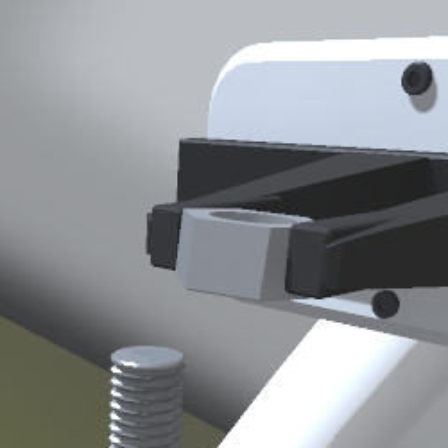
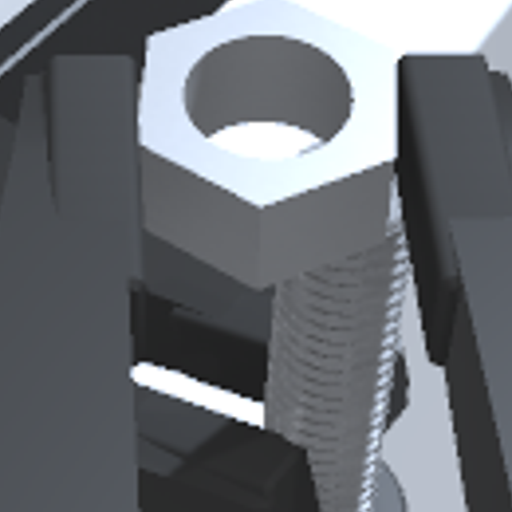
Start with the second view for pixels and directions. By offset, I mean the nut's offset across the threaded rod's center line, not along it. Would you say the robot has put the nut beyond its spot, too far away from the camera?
No
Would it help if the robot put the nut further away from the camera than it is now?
Yes
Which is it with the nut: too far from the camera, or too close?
Too close to the camera, 10 mm.
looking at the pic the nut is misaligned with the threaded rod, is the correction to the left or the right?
to the right
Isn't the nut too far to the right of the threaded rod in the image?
No
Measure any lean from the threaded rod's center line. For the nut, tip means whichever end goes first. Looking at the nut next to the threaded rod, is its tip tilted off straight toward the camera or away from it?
Its tip is tilted off away from the camera.
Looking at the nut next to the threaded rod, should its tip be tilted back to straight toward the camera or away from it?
Its tip should be tilted back toward the camera.
